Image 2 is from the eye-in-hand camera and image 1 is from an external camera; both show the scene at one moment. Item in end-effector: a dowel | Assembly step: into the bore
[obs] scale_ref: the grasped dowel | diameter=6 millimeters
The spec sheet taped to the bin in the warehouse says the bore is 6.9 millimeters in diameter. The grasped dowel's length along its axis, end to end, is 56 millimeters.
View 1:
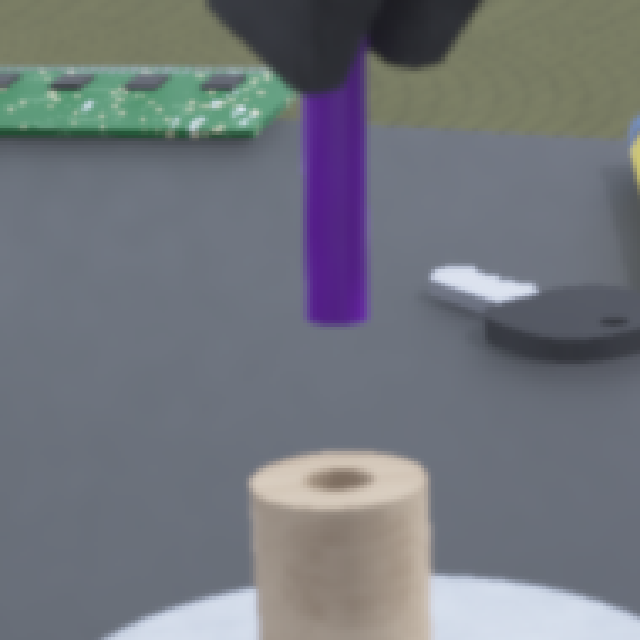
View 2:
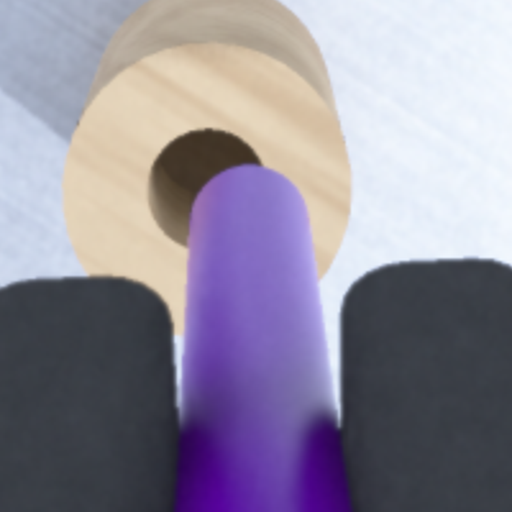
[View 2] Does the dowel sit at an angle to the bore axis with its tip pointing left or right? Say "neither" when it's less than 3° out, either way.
neither
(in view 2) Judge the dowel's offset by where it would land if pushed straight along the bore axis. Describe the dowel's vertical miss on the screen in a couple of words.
Too far up
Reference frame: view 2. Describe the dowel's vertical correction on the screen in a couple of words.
Move it down
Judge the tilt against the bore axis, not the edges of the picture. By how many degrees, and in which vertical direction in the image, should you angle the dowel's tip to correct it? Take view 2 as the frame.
2.1° down
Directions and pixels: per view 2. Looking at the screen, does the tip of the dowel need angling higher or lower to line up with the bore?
Lower
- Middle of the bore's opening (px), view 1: (338,479)
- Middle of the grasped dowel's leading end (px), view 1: (336,317)
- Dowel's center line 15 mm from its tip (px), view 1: (334,161)
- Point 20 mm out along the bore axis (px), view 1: (329,273)
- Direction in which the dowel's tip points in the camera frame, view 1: [0.01, 0.94, 0.34]
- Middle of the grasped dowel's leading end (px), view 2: (249,225)
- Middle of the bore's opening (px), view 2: (207,189)
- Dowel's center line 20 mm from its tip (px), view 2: (256,373)
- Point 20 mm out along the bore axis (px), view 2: (201,291)
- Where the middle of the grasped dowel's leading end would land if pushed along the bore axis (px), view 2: (247,158)
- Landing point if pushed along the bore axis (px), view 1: (343,470)
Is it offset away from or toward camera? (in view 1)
Away
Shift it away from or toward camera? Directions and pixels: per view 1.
Toward
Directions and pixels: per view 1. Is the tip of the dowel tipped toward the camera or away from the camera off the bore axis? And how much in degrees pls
Away, 1.3°
